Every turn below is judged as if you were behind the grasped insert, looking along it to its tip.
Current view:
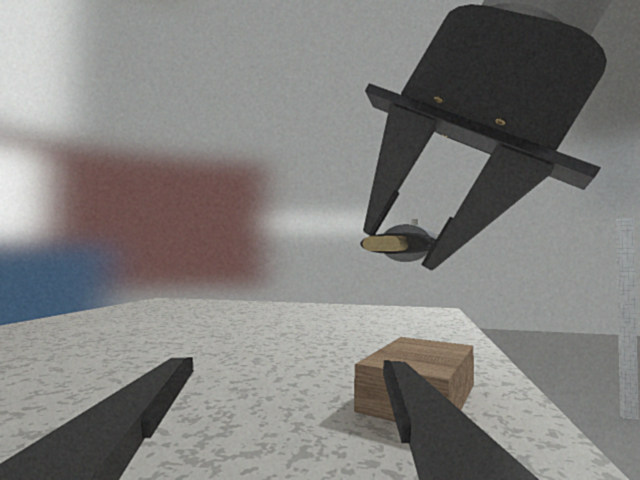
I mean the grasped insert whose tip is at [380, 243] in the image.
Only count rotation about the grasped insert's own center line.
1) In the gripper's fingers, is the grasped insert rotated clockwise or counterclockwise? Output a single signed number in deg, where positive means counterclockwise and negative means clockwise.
-29
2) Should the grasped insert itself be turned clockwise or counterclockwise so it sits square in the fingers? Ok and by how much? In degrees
Counterclockwise, 29°
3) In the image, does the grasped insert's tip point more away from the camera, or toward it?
Toward
